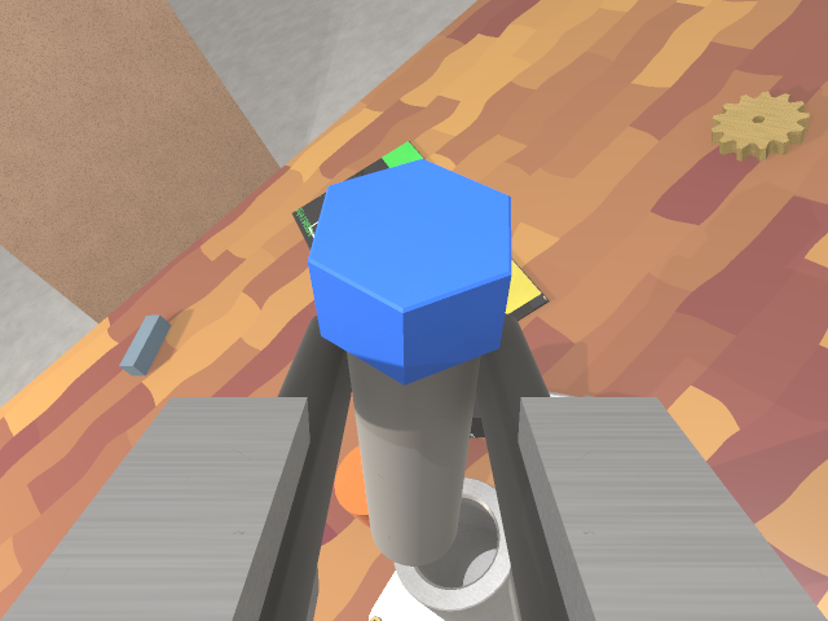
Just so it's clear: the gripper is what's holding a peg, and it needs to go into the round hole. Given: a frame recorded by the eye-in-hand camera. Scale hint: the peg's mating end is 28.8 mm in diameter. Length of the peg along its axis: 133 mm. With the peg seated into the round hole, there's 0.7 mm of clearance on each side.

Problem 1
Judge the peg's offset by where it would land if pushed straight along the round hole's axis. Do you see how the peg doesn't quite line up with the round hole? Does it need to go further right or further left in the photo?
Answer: It needs to go further right.
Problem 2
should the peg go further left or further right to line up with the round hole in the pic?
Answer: further right
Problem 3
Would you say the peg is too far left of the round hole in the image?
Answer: Yes
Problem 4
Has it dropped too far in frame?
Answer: No
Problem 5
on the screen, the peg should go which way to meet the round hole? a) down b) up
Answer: a
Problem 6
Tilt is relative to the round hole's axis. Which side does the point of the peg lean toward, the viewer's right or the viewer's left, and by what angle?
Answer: The viewer's left, 21.1°
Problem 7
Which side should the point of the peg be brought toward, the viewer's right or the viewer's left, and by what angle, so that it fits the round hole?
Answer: The viewer's right, 21.1°
